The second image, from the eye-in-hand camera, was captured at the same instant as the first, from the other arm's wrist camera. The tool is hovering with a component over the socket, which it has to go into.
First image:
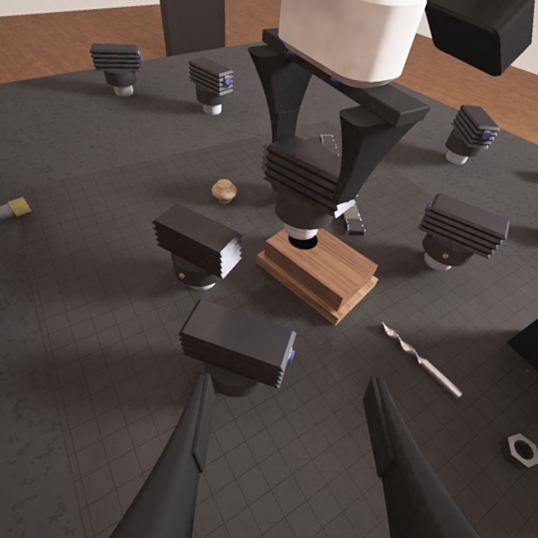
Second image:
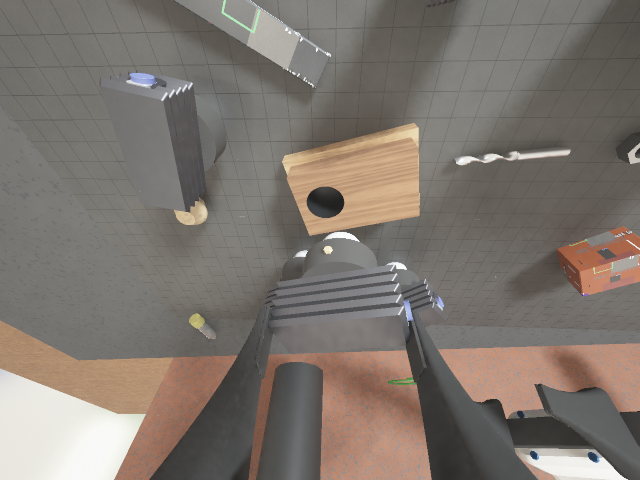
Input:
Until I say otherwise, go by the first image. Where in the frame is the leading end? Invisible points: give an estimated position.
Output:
[300, 229]
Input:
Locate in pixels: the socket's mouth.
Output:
[302, 239]
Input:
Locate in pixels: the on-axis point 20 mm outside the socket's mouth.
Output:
[307, 220]
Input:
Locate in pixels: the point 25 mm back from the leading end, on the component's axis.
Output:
[306, 199]
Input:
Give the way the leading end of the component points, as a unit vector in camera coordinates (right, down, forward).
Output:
[-0.09, 0.69, 0.72]
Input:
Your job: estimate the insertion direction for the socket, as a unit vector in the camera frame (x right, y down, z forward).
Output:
[-0.08, 0.65, 0.76]
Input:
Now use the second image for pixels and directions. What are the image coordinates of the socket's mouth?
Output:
[325, 203]
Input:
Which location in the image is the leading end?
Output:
[340, 246]
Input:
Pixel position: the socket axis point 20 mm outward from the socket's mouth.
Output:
[324, 222]
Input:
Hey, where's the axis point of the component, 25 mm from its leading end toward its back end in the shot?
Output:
[339, 278]
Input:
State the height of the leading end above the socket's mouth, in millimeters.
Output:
25.0 mm
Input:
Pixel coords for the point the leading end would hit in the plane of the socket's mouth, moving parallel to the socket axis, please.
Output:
[340, 221]
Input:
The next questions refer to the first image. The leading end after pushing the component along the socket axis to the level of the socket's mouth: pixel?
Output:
[295, 253]
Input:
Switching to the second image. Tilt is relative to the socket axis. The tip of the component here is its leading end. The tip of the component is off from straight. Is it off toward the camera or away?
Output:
away
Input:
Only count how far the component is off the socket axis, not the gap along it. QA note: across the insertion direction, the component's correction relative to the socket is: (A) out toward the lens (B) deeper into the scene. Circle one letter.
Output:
A
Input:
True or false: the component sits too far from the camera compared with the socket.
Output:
True
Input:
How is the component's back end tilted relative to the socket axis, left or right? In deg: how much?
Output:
Left, 3 degrees
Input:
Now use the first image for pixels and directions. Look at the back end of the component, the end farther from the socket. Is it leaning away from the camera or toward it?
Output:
Away
